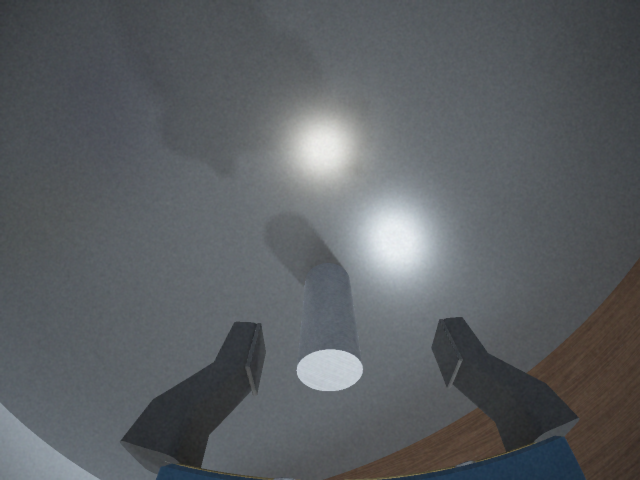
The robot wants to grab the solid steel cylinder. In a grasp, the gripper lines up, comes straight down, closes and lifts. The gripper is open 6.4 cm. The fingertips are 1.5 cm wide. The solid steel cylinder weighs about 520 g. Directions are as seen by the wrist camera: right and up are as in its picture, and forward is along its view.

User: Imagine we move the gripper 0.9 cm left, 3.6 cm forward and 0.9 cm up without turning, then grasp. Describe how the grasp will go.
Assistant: The fingers miss it, and close on air.

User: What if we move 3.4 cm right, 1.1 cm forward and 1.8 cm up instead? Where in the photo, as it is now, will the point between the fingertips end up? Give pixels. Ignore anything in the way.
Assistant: (432, 283)

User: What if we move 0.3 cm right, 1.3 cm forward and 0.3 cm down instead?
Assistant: (355, 334)
